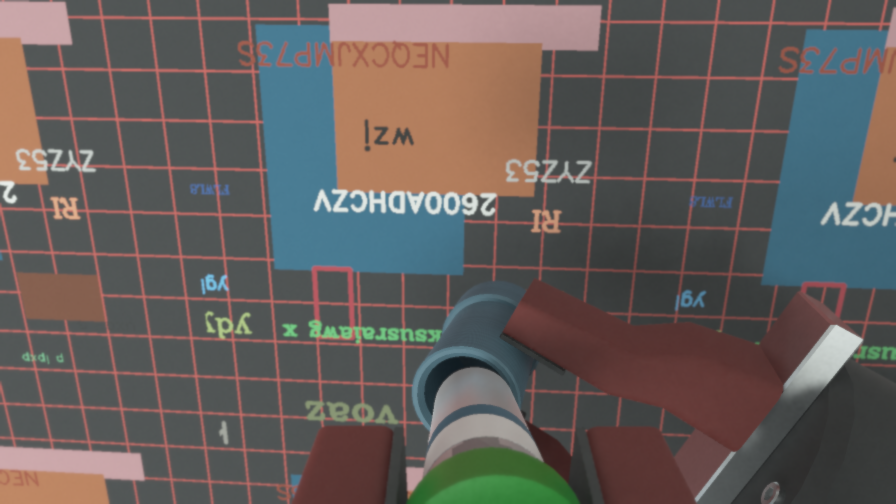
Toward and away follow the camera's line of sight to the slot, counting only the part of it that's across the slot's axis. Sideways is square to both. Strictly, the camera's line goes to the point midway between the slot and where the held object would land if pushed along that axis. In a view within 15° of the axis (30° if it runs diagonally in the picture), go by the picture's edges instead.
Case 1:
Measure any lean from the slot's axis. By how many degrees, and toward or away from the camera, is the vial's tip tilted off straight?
18.2 degrees, away from the camera.
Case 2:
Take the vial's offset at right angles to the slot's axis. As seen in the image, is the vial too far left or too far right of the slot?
Too far right
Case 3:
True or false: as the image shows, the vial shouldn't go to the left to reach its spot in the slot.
False
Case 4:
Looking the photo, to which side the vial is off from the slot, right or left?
Right
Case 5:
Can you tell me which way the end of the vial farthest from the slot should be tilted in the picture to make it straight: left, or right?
Left
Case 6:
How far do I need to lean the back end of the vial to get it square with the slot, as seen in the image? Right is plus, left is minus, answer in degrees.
-6.2°
